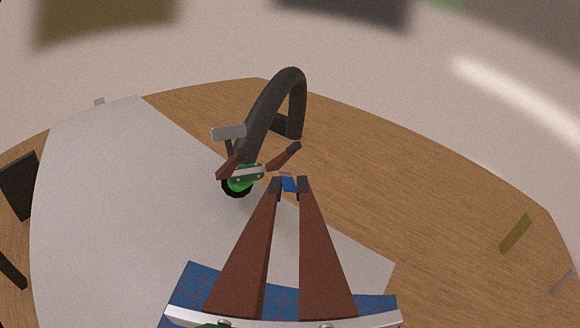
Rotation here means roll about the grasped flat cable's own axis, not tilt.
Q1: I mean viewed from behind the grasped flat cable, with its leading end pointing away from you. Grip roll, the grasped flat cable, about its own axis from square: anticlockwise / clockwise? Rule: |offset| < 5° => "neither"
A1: clockwise

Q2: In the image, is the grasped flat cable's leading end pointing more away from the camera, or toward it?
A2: away

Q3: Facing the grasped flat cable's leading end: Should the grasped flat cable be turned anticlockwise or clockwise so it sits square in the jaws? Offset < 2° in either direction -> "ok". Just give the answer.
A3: clockwise

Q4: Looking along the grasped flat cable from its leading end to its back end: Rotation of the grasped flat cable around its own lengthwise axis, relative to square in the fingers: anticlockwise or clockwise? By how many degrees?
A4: anticlockwise, 13.8°

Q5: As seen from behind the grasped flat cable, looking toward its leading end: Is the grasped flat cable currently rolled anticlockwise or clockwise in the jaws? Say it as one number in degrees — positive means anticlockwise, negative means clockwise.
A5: -13.8
